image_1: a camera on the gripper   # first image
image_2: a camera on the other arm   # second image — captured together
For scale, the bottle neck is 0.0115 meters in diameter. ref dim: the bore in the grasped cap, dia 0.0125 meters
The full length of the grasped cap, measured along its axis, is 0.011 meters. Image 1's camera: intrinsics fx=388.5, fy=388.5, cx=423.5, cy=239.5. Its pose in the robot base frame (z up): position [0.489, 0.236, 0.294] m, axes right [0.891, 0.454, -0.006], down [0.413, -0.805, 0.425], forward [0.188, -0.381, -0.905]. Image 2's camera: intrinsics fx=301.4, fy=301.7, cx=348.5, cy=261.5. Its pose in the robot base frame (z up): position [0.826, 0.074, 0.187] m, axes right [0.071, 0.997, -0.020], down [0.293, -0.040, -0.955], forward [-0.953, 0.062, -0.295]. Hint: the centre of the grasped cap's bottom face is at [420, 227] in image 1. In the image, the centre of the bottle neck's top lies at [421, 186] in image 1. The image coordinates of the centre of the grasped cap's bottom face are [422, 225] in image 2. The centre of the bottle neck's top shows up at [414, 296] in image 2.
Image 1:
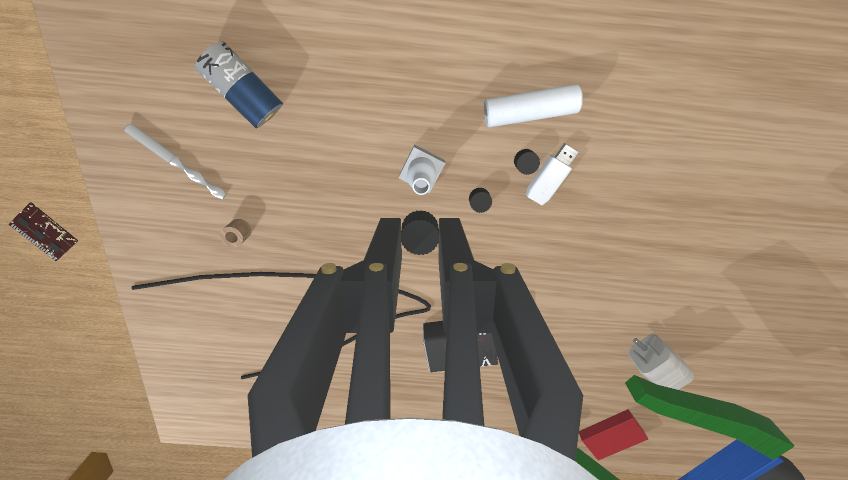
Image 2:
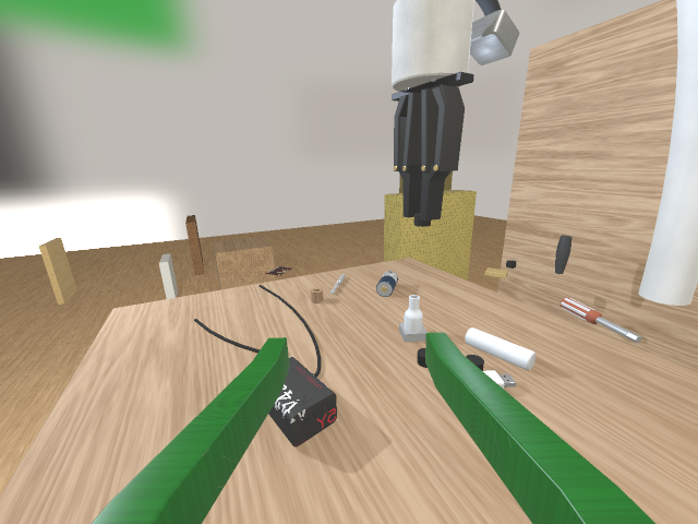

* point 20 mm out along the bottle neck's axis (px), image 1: [420, 196]
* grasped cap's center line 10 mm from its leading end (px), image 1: [419, 236]
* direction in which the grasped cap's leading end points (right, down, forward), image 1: [0.00, -0.43, 0.90]
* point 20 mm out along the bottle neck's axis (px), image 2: [415, 280]
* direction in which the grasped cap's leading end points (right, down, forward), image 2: [0.02, 0.95, 0.30]
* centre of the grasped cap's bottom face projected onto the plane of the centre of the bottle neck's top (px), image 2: [418, 295]
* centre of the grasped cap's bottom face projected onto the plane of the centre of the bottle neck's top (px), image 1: [422, 178]
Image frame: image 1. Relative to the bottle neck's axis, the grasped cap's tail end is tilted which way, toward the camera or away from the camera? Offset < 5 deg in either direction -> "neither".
neither
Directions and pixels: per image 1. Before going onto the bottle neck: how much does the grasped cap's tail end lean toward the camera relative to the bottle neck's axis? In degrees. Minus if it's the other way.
0
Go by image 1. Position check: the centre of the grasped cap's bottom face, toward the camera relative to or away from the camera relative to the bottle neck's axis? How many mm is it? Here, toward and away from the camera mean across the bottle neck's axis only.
5.5 mm toward
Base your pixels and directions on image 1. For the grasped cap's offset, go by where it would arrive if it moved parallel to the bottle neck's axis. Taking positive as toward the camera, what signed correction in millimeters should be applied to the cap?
-5.5 mm
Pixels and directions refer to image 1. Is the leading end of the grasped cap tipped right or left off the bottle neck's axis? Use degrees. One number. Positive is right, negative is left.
0
